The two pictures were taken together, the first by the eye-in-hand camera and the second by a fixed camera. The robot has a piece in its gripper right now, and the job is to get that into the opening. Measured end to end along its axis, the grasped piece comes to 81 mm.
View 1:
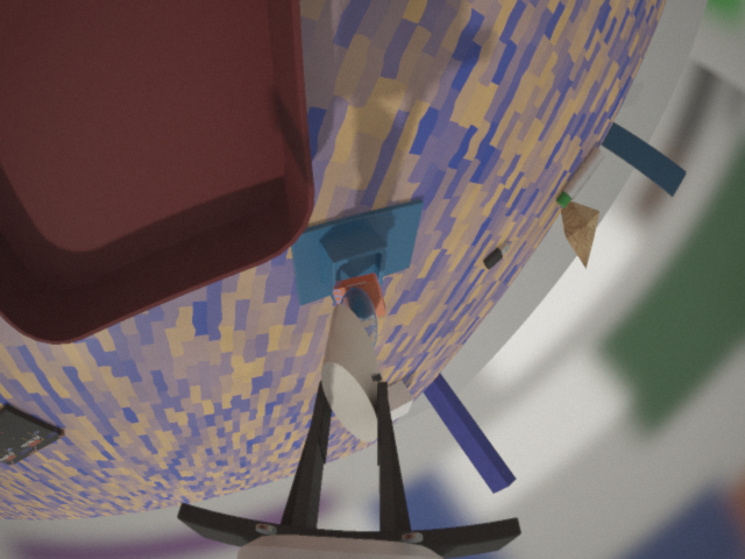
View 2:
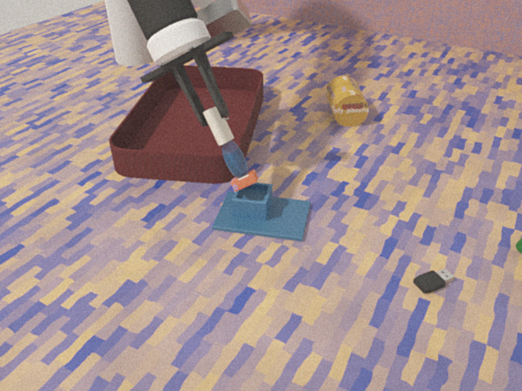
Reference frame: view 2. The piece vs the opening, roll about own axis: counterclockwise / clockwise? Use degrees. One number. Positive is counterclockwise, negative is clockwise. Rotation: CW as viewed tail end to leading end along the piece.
15

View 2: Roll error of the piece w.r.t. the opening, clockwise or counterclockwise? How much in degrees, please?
15° counterclockwise

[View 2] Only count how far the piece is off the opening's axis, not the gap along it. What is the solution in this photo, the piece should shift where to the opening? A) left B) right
B

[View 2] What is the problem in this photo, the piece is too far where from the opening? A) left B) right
A

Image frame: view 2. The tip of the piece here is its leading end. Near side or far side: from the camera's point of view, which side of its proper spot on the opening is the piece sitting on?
Near side

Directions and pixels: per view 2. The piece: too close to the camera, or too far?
Too close

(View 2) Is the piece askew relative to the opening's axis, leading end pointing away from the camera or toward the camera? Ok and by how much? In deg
26° toward

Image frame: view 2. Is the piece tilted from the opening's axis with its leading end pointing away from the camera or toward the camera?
Toward

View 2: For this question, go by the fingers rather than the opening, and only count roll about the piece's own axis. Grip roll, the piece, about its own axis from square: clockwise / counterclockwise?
Counterclockwise
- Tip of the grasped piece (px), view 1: (360, 294)
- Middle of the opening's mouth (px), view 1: (360, 275)
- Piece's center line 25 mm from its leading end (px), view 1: (358, 320)
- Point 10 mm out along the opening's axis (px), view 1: (368, 287)
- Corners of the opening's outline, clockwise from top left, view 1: (339, 265), (383, 251), (378, 284), (339, 298)
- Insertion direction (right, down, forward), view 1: [-0.48, -0.67, 0.57]
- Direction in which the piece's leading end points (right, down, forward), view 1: [0.01, -0.49, 0.87]
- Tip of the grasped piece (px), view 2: (247, 184)
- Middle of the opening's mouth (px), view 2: (252, 191)
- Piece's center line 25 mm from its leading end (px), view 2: (236, 161)
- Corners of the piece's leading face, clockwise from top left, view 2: (237, 187), (258, 178), (257, 181), (235, 191)
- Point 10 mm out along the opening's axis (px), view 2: (252, 183)
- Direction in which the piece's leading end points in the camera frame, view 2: [0.42, 0.89, 0.16]
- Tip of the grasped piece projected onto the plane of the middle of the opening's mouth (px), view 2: (247, 193)
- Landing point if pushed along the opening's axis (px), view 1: (352, 282)

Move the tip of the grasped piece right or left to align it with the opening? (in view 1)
Right
